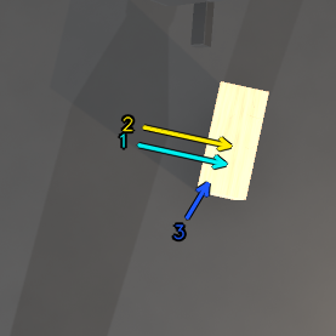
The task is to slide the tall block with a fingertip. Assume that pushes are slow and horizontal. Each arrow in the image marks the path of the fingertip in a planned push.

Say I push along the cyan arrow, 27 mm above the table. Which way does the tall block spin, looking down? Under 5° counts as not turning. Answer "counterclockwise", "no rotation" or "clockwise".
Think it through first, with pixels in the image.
The push goes from (139, 145) to (224, 164).
In the image, it goes mostly right.
The center of mass is at (228, 147).
The push's line passes below the center of mass.
Pushing right, below the center of mass, turns it counterclockwise.
Answer: counterclockwise
